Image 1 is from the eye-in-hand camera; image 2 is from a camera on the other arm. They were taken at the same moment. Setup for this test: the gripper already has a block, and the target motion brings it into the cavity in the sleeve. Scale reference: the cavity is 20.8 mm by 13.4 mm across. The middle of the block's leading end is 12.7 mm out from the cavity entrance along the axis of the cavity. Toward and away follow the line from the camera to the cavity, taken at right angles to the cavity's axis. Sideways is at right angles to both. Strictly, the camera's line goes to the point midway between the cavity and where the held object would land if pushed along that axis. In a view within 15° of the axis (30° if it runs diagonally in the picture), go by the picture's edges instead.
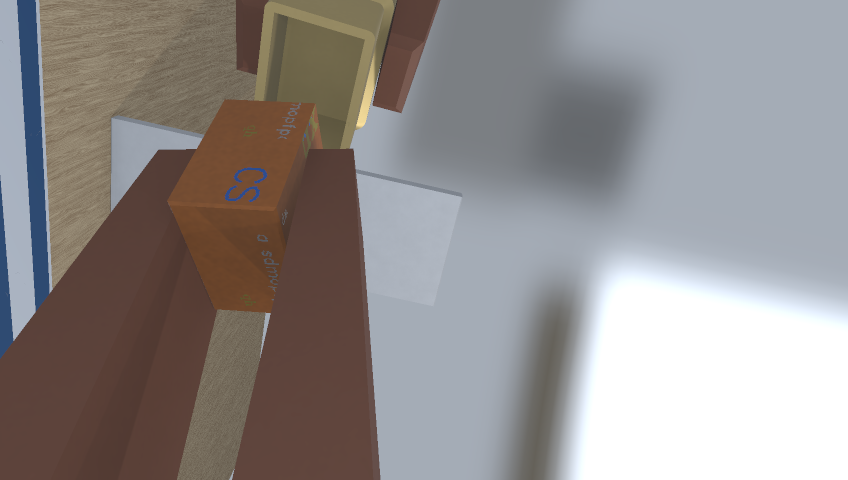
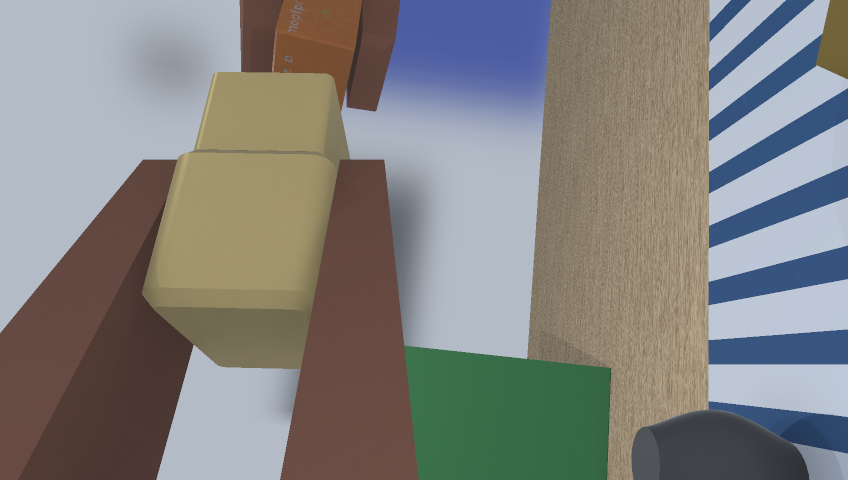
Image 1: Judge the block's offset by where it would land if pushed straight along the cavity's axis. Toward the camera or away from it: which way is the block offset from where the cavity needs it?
Away
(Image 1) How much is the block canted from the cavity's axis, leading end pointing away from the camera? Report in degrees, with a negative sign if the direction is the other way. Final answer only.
-7
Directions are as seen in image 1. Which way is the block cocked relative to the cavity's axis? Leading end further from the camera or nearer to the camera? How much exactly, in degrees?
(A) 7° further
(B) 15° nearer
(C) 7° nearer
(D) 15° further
C
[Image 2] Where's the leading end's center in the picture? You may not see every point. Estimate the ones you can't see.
(308,87)
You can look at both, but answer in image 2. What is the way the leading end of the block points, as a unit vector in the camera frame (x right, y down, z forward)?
[-0.03, 0.82, -0.57]
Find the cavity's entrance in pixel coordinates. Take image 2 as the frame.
(290,129)
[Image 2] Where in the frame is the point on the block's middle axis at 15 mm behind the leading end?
(319,32)
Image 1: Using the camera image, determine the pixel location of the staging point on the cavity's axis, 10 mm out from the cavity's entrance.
(294,120)
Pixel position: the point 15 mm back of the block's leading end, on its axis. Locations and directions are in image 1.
(254,231)
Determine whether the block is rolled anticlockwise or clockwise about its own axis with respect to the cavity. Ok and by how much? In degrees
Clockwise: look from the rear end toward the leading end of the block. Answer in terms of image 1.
16° anticlockwise
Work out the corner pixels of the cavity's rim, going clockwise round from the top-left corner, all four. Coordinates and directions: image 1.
(274,12), (364,39), (338,155), (259,133)
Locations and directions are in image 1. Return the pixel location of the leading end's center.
(283,158)
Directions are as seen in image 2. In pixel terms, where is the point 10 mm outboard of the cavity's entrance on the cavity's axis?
(298,78)
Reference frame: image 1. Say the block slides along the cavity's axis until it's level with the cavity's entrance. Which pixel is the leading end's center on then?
(302,116)
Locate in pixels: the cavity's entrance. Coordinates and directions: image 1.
(308,89)
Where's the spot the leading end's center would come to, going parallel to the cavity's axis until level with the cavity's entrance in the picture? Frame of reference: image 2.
(298,149)
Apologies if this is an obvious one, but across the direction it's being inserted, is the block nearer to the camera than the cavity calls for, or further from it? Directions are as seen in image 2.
further
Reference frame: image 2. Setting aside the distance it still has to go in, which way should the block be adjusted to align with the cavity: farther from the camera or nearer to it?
Nearer
